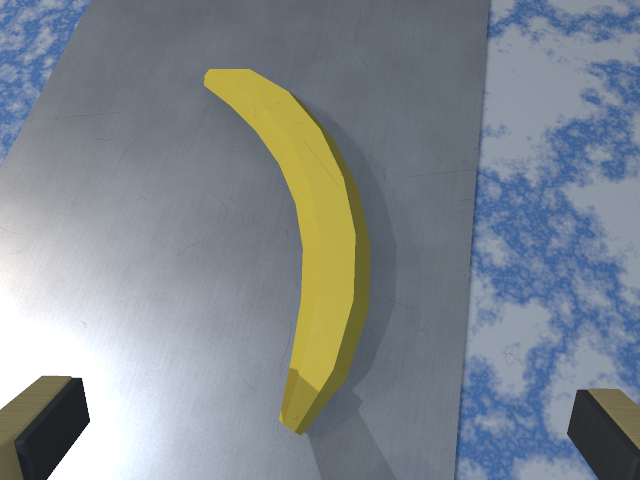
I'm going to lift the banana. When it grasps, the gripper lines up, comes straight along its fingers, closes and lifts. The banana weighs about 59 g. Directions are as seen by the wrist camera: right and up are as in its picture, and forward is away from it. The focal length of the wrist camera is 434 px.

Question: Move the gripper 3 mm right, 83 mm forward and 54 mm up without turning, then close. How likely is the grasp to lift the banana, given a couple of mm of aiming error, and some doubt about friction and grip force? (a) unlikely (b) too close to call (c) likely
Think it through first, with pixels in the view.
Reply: Open fingertips: (202, 196) and (463, 200)
Their height above the table: 10 mm
Way in: clear.
The fingers overlap it by 22 mm from their tips.
Width at the pads: 29 mm
Once gripped, the pads press on it about 20° from head-on.
Weight: about 59 g
Center of mass: (306, 201)
The pads can hold that.
Answer: c

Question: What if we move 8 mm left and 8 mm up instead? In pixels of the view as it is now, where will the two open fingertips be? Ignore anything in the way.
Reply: (49, 364) and (532, 375)

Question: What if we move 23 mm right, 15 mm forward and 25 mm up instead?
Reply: (205, 281) and (624, 289)

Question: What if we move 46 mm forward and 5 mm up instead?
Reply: (161, 334) and (490, 341)

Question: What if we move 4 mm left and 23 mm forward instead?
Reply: (116, 368) and (506, 377)
